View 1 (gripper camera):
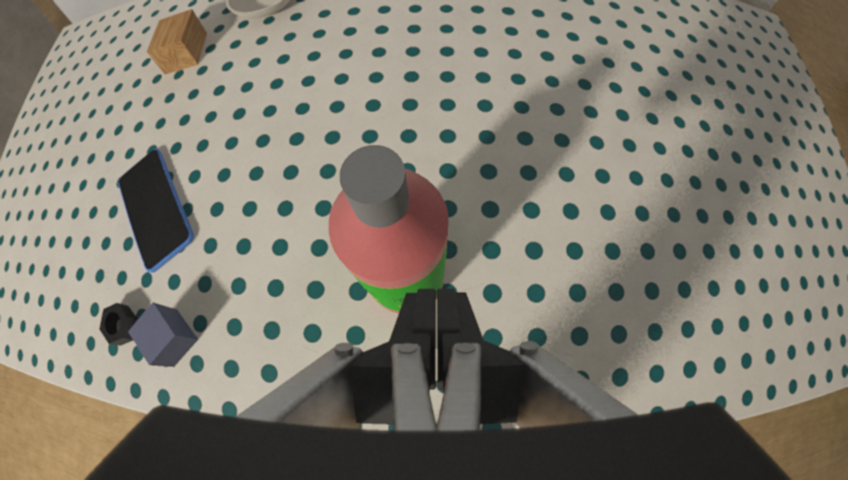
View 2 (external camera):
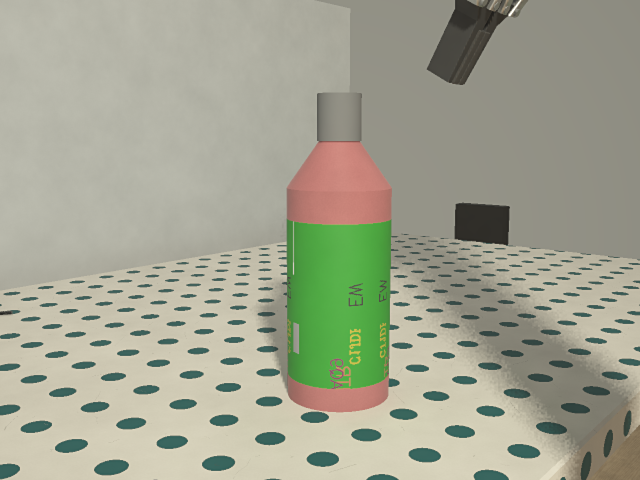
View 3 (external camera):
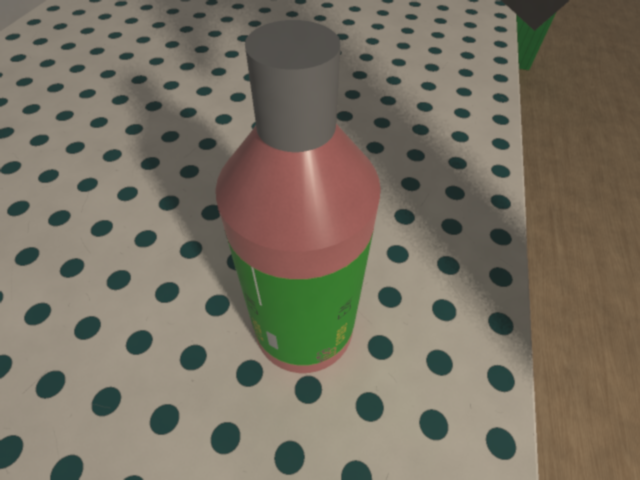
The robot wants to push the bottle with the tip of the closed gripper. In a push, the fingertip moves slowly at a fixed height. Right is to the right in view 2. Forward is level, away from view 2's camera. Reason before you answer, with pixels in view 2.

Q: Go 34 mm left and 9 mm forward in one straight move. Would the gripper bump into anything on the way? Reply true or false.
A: Path of the gripper's tip: (445, 76) to (387, 78)
Height above the table: 205 mm to 205 mm
Nothing is in the way.
Answer: false
